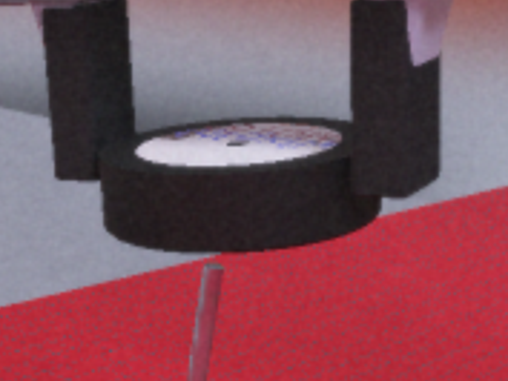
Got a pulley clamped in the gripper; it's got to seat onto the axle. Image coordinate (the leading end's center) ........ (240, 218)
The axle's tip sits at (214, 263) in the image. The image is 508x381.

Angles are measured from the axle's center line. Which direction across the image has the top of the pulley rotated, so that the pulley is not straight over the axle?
Left

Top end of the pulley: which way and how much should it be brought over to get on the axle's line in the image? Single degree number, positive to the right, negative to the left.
11°

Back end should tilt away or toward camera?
away

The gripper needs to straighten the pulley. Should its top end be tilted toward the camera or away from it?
away

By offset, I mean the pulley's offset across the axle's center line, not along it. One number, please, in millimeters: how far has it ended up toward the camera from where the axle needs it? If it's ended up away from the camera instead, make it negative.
-6.2 mm

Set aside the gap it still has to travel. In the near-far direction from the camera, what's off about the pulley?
It's too far from the camera.
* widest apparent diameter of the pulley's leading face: 277 px
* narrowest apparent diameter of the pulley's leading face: 67 px
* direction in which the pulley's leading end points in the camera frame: [0.09, 0.93, 0.37]
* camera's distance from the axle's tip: 24.8 cm
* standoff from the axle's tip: 0.68 cm
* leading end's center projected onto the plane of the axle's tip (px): (234, 258)
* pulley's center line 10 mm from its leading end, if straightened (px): (250, 158)
